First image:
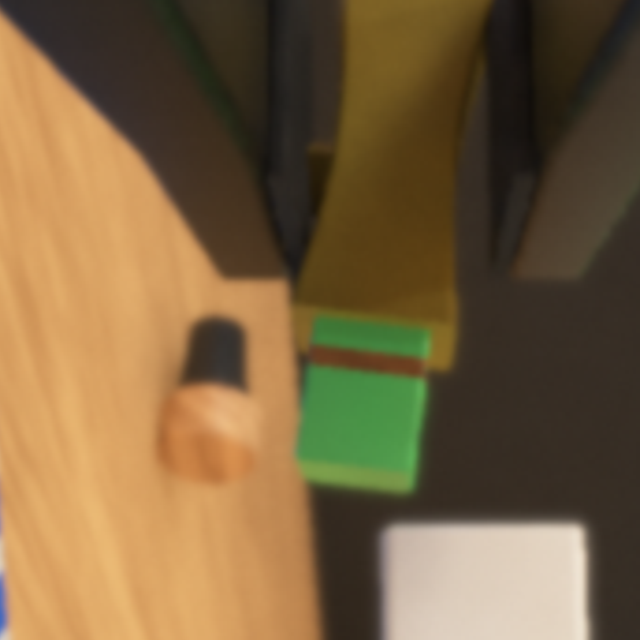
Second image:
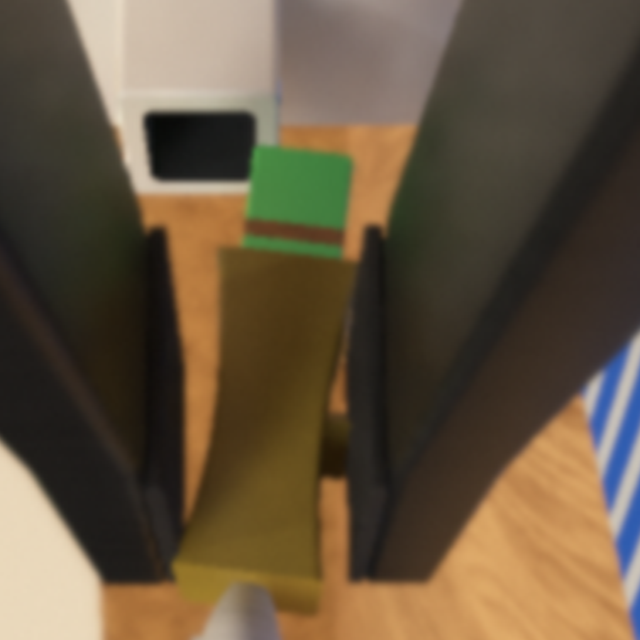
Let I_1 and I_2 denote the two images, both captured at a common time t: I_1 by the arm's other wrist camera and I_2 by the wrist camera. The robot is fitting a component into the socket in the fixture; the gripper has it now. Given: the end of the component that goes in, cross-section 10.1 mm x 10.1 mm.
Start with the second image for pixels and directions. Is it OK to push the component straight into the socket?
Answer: Not yet. Tilt the component's tail end 8° right and 2° closer to the camera, pivoting on its tip. Shift the component 10.8 mm left and 2.3 mm farther from the camera. Then guide it straight in.

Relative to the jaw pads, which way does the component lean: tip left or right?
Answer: right

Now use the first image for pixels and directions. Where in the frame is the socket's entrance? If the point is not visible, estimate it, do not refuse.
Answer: (477, 536)

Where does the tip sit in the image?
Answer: (354, 476)

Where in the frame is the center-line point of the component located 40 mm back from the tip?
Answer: (411, 56)

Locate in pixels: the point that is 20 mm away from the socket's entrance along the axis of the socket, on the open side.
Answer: (474, 315)

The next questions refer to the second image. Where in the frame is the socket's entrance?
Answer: (201, 147)

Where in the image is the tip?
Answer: (303, 177)

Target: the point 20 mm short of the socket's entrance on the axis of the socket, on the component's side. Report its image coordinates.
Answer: (200, 322)

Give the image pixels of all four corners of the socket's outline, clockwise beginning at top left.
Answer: (142, 111), (254, 111), (254, 181), (152, 181)

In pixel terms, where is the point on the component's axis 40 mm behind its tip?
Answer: (254, 546)

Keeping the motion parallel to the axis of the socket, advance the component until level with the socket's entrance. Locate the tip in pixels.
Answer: (303, 134)

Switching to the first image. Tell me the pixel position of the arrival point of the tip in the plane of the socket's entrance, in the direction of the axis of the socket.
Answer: (354, 534)
